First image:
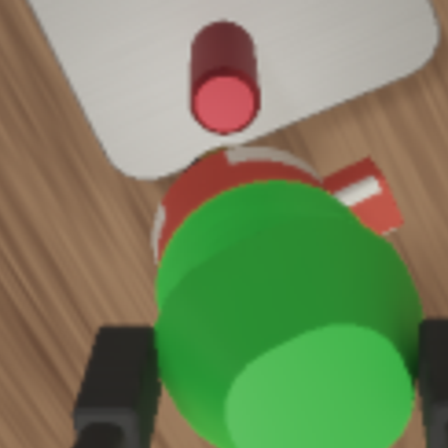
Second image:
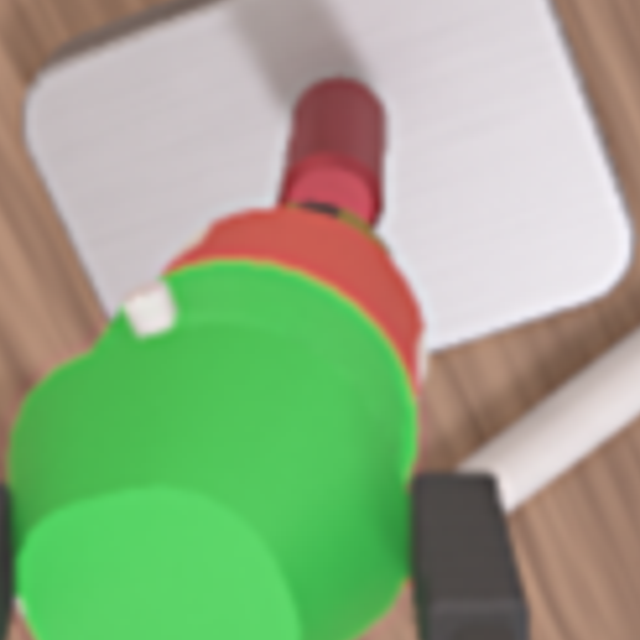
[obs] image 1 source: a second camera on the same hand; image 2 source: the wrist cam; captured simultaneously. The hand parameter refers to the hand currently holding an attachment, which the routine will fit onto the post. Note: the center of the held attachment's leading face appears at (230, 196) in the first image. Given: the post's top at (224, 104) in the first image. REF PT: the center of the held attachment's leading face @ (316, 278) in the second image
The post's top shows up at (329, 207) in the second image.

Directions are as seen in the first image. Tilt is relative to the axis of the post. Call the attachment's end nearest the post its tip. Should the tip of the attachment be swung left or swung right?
It should be swung right.
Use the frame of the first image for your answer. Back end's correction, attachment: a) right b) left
b
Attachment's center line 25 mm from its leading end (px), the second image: (257, 398)
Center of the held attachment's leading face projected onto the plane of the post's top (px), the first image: (227, 126)
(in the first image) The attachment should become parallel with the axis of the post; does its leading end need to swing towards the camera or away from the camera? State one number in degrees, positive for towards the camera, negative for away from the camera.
0
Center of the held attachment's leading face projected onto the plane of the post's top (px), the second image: (328, 174)
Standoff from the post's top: 28.2 mm
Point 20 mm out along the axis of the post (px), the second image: (322, 281)
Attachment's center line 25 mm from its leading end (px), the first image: (263, 273)
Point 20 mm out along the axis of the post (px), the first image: (226, 149)
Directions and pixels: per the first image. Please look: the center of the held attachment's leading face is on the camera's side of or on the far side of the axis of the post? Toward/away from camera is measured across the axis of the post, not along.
Far side
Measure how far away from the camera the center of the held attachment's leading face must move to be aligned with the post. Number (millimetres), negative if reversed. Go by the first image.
-4.0
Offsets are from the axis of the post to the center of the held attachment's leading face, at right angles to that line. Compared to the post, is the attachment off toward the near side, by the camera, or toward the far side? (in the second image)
Toward the near side, 3.9 mm.
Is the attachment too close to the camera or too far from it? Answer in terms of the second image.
Too close
